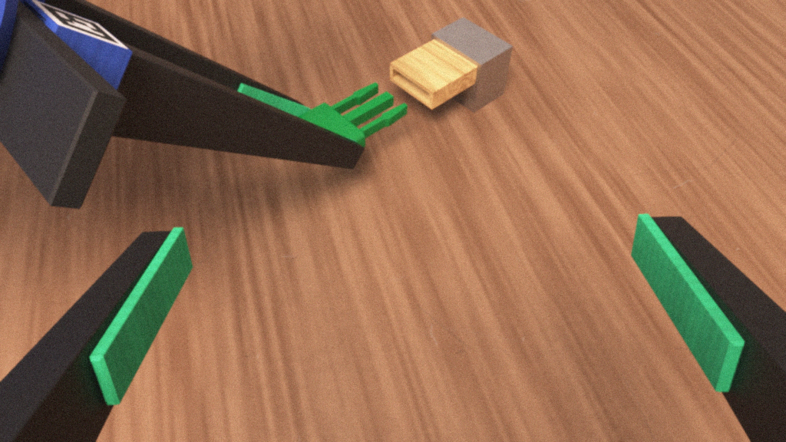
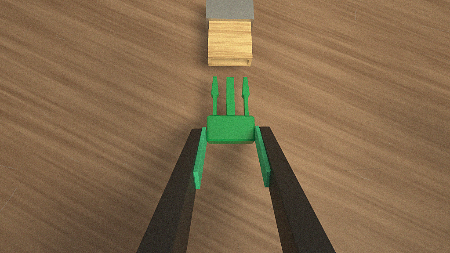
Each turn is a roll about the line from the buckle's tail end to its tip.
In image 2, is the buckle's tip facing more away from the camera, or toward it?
away
